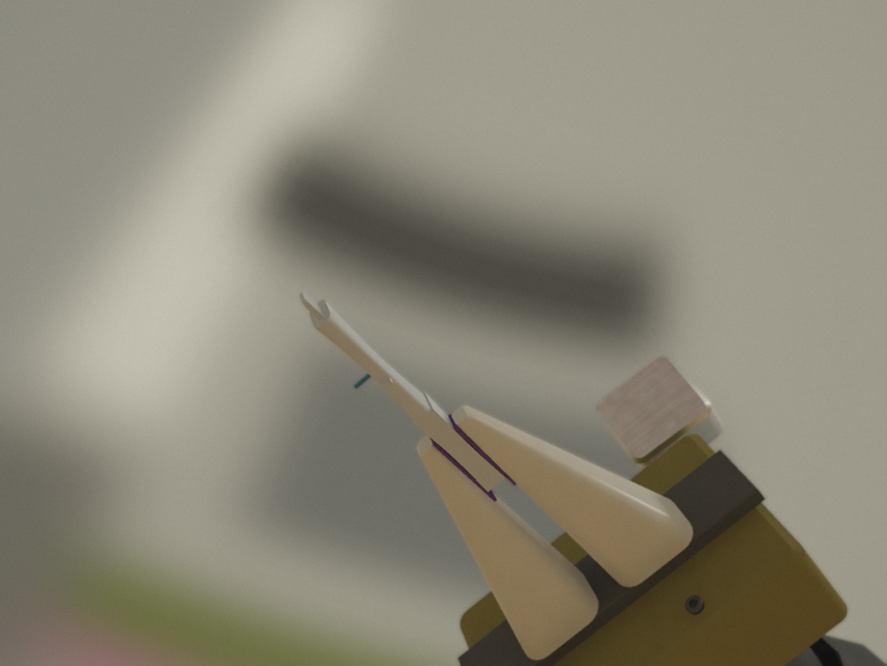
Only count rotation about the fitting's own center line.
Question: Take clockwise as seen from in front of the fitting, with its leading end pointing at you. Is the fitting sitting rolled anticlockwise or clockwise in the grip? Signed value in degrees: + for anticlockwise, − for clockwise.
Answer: 0.0
